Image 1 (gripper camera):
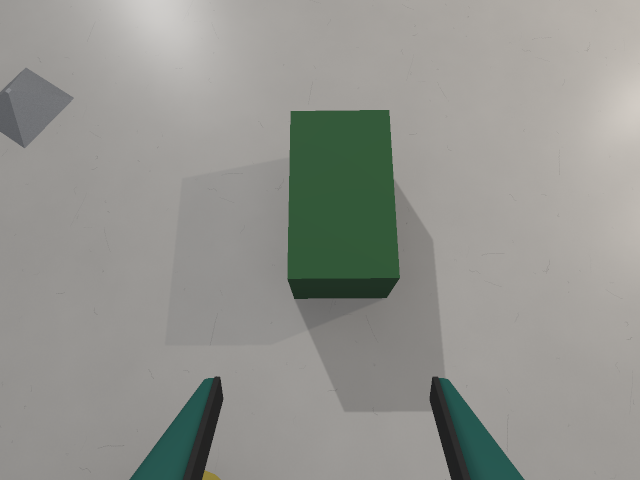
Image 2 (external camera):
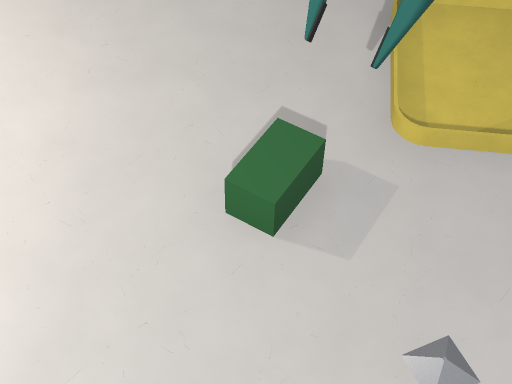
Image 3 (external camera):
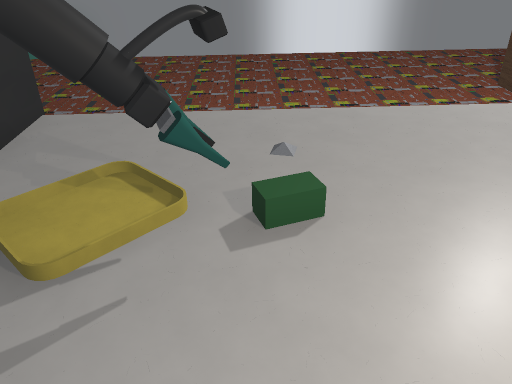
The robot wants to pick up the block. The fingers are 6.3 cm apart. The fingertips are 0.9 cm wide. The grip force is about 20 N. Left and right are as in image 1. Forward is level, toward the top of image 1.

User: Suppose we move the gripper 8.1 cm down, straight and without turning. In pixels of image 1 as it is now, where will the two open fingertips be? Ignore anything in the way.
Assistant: (259, 388) and (392, 388)

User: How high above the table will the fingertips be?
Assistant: 2.5 cm

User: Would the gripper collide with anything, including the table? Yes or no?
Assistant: No

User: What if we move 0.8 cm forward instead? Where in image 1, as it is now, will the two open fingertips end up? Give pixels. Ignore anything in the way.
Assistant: (224, 359) and (428, 358)

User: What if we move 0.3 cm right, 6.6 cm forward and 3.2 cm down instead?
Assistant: (256, 222) and (407, 222)
